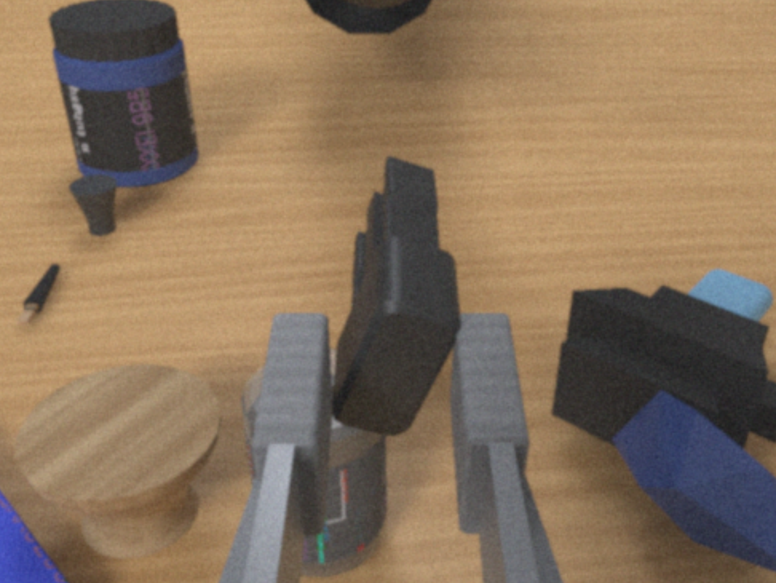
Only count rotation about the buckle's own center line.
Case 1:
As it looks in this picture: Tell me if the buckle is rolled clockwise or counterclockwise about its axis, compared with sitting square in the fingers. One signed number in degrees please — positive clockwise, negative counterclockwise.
19
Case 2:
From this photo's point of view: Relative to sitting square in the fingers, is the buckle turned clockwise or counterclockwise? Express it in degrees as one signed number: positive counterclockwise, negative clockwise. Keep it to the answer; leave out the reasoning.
-19
